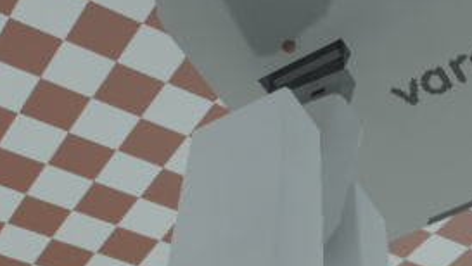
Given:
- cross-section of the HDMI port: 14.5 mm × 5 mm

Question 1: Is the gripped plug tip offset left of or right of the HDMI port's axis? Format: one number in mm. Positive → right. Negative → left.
1
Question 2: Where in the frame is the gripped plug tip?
(312, 96)
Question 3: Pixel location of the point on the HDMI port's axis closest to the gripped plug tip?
(307, 93)
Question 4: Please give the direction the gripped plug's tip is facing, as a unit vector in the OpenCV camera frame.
[0.21, -0.54, 0.81]
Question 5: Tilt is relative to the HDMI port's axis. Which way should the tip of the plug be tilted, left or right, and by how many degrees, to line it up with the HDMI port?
Left, 11 degrees
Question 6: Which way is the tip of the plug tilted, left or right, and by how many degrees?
Right, 11 degrees
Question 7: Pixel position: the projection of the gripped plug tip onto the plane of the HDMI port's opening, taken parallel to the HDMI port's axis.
(312, 74)
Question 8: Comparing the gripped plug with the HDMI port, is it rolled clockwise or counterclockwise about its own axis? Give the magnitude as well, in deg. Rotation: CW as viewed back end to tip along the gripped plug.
Clockwise, 1°
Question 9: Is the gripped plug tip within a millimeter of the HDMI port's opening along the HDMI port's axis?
No
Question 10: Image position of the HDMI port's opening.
(307, 71)
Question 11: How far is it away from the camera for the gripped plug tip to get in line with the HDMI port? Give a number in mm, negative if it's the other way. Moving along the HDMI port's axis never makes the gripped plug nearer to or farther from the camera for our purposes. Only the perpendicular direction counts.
-1
